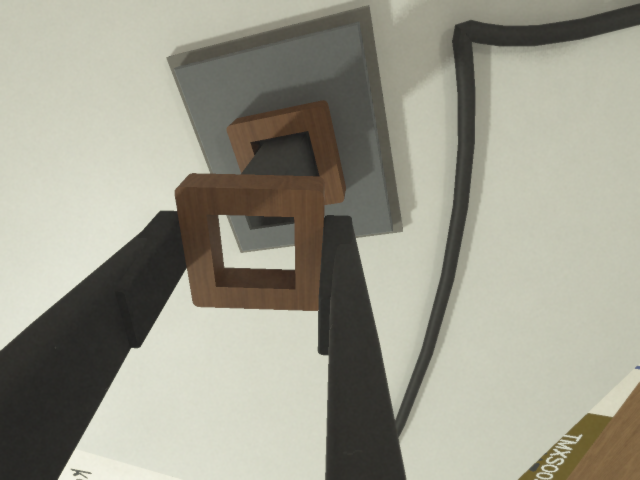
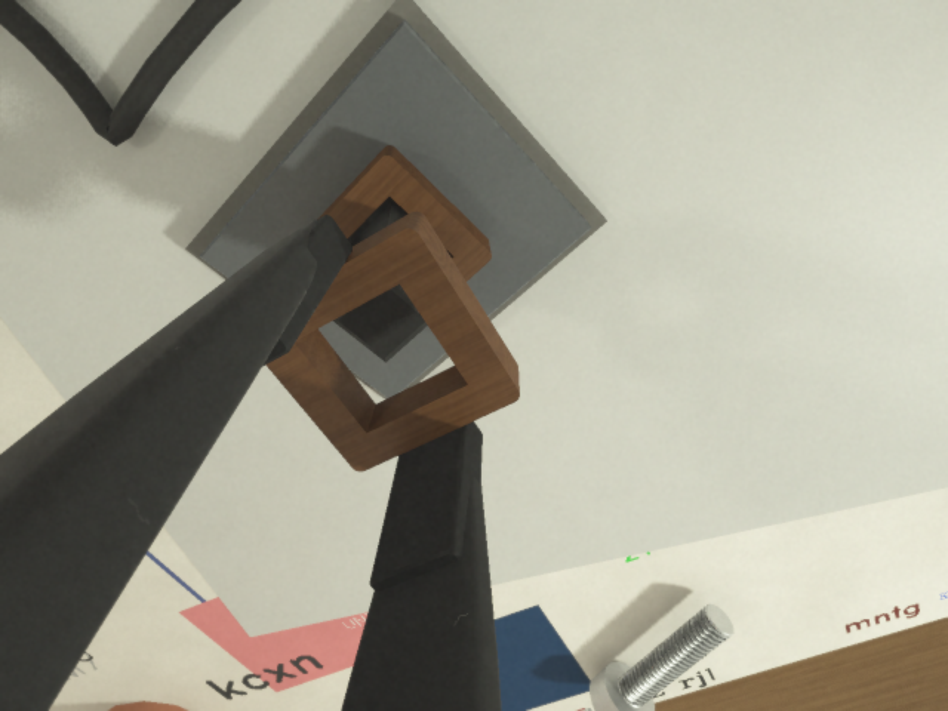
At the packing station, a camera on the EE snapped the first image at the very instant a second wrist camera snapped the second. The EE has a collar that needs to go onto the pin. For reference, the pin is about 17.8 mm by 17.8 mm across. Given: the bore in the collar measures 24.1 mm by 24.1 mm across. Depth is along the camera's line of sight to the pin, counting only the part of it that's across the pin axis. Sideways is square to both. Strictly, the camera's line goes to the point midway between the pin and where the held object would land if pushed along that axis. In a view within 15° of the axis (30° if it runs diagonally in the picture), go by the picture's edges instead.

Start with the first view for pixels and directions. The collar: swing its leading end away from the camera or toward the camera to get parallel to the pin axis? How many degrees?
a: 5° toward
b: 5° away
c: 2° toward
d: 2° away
a
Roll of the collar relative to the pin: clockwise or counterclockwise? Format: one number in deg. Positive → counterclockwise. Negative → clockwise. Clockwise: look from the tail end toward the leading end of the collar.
-14
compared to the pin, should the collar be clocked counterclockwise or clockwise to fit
counterclockwise
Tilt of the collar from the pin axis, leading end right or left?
left
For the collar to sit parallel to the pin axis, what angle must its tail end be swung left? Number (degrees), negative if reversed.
3
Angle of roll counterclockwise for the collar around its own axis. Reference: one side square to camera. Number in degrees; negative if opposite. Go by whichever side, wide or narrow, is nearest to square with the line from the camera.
20
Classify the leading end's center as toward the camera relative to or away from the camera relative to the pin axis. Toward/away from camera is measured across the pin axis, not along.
away
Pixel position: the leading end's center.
(259, 235)
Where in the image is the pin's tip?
(265, 206)
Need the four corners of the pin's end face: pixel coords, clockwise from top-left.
(238, 189), (279, 183), (291, 221), (251, 227)
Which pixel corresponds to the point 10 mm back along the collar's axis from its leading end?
(253, 252)
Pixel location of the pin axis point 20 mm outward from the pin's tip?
(248, 237)
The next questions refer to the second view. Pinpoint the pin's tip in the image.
(382, 320)
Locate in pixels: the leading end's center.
(390, 337)
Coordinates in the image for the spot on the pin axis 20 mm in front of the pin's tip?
(374, 368)
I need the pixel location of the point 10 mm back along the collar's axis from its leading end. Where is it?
(382, 361)
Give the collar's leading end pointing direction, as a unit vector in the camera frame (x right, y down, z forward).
[0.04, -0.48, 0.87]
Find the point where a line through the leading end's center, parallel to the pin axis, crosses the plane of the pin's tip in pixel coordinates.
(394, 309)
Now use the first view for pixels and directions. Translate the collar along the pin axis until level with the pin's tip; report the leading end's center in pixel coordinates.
(268, 216)
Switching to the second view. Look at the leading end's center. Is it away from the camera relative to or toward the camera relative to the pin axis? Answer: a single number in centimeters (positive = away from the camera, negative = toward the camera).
-0.3
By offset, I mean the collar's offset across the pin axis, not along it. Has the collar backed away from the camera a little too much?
No
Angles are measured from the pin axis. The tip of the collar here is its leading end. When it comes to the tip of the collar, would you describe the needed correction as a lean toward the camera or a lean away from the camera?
Toward
